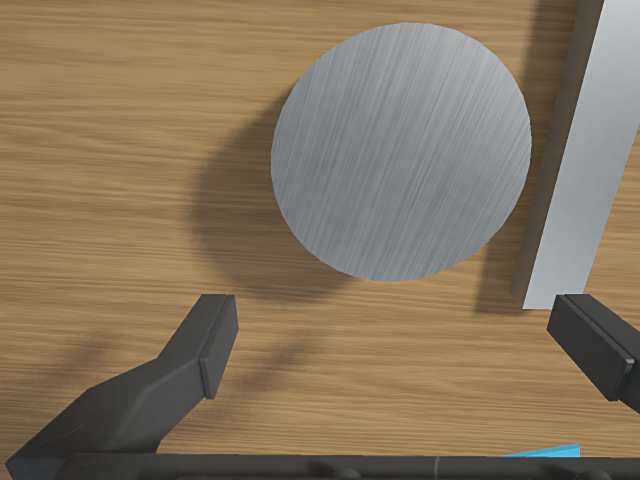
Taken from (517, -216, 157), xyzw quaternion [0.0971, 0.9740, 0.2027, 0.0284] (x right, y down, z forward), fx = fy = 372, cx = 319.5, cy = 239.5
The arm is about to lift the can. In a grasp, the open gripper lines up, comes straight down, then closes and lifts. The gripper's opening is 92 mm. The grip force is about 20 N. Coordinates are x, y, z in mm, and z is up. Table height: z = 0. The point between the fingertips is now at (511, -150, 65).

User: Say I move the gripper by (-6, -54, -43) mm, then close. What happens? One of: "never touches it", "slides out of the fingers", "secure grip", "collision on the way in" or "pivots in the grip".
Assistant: collision on the way in

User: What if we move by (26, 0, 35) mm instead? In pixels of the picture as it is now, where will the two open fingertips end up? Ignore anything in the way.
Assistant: (87, 423) and (513, 425)

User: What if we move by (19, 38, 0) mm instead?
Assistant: (215, 411) and (486, 413)

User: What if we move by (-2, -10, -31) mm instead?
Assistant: (254, 239) and (510, 239)
